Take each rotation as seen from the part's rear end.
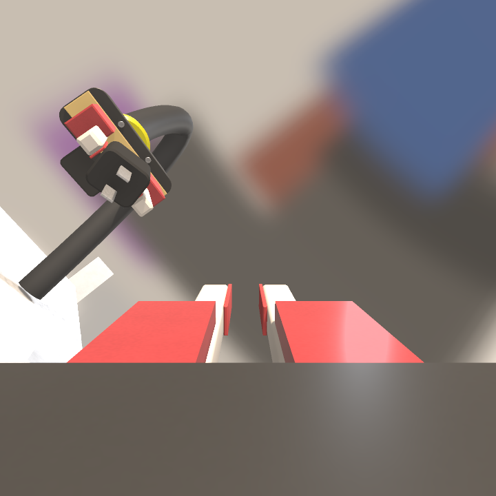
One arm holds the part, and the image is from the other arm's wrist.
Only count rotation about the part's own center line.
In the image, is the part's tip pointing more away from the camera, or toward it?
toward
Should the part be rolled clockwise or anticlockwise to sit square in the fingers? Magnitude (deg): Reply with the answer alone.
anticlockwise, 16°
